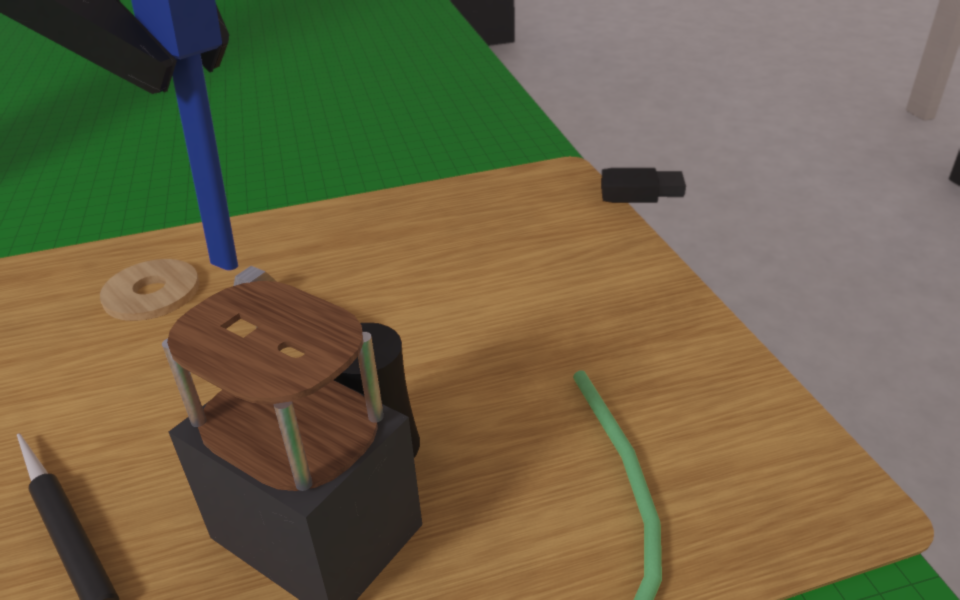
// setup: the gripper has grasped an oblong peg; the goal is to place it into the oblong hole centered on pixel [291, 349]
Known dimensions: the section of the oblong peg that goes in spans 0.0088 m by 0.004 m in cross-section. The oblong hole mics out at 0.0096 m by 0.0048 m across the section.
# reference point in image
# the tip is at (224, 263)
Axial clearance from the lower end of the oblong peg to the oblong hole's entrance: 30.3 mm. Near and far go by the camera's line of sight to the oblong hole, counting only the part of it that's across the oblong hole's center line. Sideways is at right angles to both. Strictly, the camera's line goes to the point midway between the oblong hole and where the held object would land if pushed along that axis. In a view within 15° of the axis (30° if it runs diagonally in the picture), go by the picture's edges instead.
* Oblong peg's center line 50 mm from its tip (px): (189, 81)
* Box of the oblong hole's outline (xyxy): [277, 341, 305, 357]
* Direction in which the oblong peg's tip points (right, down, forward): [-0.02, 0.83, 0.56]
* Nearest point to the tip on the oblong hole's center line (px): (270, 263)
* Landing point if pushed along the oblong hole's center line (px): (248, 349)
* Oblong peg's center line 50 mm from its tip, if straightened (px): (173, 85)
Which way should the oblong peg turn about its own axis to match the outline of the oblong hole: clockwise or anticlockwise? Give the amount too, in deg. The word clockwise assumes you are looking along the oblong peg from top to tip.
Clockwise, 3°
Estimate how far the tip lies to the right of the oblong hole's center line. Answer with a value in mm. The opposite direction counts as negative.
-11.7
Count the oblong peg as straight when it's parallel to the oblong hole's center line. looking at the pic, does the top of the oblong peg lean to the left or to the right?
right
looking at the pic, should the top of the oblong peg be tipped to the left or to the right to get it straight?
left
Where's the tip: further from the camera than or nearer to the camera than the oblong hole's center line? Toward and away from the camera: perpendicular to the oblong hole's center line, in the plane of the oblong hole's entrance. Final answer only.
Further
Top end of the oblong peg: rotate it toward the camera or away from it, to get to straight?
Toward
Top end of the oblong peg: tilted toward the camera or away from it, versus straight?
Away
